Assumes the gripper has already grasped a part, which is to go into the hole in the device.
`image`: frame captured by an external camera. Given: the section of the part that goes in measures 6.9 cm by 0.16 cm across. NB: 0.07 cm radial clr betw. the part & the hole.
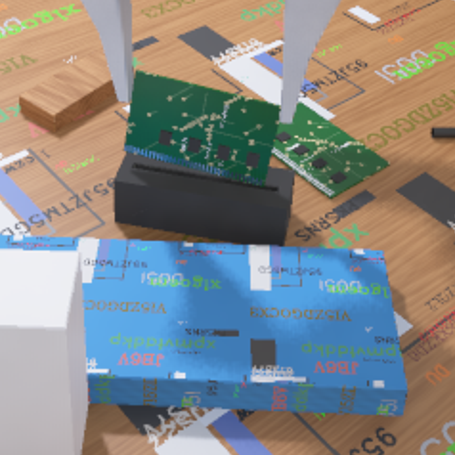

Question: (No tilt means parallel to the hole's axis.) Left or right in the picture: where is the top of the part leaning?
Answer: Right
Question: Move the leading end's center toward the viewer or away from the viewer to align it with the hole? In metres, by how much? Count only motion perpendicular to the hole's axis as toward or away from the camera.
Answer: Toward, 0.0013 m
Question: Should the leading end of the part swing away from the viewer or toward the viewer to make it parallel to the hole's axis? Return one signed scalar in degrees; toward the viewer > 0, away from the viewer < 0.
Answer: -4.2
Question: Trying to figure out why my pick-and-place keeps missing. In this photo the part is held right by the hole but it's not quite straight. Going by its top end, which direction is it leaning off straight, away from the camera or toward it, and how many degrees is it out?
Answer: Away from the camera, 4.2°
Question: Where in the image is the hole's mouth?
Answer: (205, 176)
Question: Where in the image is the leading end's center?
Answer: (193, 168)
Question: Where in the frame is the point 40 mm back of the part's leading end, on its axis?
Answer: (207, 96)
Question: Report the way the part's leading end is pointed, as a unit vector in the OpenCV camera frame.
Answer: [-0.17, 0.88, 0.44]
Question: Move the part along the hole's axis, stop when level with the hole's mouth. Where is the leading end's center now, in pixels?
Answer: (193, 174)
